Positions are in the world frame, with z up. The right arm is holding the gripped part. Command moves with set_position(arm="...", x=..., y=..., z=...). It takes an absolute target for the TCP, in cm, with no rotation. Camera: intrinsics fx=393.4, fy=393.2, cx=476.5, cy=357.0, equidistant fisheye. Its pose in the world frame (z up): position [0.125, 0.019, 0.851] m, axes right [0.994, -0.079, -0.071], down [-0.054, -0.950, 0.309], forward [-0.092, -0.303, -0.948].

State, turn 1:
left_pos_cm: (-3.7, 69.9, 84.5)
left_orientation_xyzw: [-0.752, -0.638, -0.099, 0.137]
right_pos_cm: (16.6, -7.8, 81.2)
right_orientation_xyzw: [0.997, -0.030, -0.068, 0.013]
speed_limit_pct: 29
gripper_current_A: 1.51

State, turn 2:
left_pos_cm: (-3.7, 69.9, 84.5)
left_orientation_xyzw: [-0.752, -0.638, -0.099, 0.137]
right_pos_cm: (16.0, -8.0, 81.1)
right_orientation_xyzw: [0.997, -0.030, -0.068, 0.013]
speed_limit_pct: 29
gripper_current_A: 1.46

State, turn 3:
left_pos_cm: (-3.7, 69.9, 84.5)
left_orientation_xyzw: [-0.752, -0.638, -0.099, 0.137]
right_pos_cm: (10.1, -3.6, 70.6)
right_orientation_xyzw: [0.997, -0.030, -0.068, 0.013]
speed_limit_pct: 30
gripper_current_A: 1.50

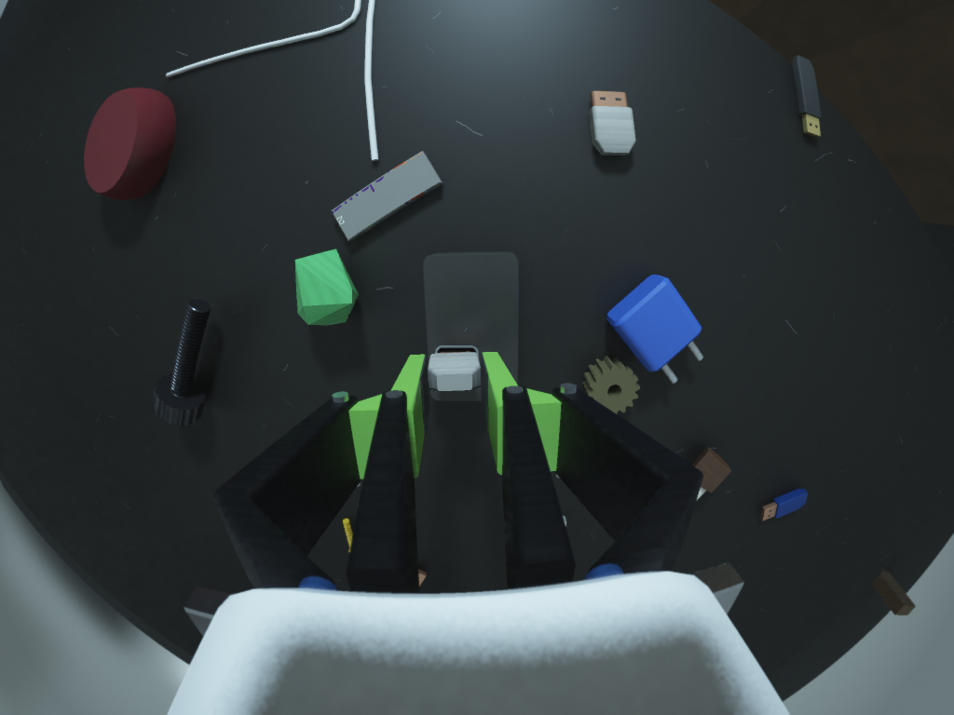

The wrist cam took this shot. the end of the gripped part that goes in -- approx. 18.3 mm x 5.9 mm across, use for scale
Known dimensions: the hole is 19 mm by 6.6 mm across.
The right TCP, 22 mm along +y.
set_position(arm="right", x=10.1, y=-1.4, z=70.6)

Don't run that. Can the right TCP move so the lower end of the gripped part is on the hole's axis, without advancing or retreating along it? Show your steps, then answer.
Now at (10.1, -3.6, 70.6)
Move by (0.0, -0.1, 0.0)
x: 10.1 + 0.0 = 10.1
y: -3.6 - 0.1 = -3.7
z: 70.6 + 0.0 = 70.6
=> set_position(arm="right", x=10.1, y=-3.7, z=70.6)

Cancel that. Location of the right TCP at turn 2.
(16.0, -8.0, 81.1)

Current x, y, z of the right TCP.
(10.1, -3.6, 70.6)
